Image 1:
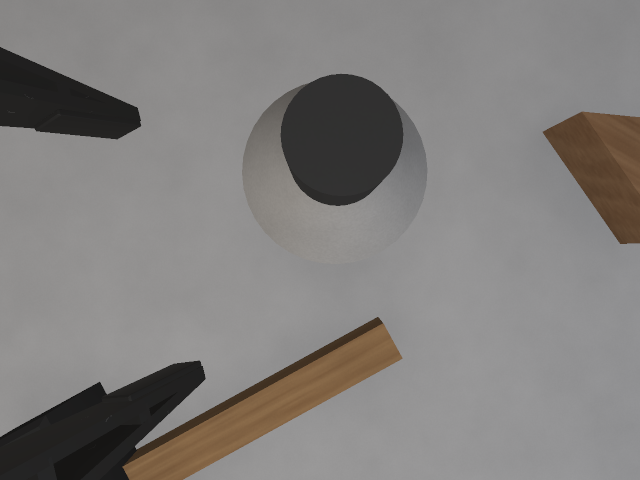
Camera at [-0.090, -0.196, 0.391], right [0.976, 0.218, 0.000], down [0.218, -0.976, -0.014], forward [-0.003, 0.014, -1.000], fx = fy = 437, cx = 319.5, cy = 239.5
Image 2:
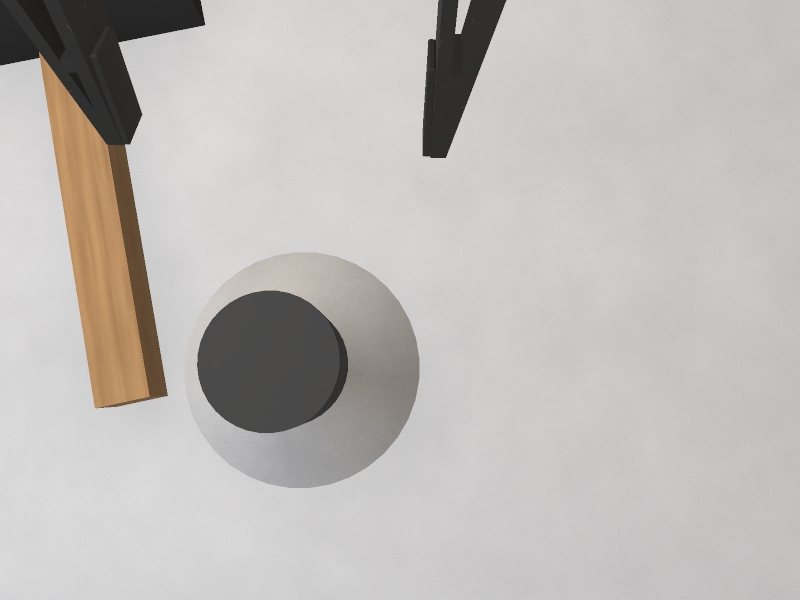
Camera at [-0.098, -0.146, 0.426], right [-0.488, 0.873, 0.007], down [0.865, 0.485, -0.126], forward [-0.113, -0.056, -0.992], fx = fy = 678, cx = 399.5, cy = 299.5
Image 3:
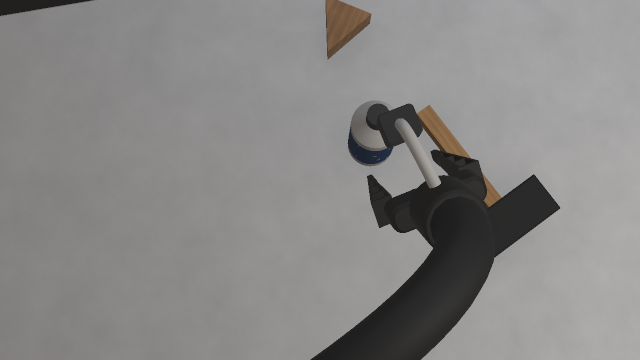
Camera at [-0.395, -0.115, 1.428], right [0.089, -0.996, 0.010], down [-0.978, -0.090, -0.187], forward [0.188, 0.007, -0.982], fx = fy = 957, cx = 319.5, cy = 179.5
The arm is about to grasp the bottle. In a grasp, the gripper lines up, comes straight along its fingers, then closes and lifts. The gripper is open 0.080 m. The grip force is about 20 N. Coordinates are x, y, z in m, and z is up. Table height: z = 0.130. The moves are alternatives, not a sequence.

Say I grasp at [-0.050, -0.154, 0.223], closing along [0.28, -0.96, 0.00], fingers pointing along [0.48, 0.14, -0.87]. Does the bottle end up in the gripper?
Yes.

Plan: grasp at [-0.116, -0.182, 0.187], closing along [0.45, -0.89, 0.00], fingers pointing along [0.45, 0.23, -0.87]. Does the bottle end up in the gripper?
No.

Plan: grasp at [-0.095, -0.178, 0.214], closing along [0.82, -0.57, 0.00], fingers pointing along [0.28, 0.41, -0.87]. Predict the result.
It's held firmly, and lifts cleanly.
